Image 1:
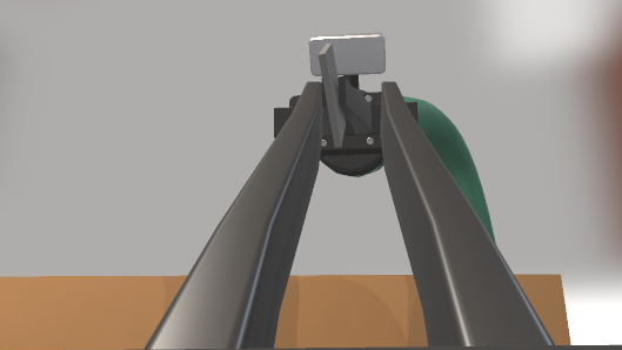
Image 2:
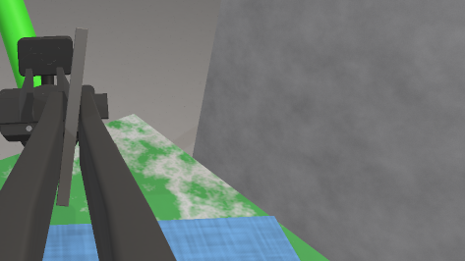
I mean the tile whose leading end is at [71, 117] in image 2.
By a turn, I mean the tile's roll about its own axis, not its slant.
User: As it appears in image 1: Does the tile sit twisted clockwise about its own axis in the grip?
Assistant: no
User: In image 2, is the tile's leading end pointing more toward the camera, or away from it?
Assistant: away
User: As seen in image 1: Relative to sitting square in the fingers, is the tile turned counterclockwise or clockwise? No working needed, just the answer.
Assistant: counterclockwise
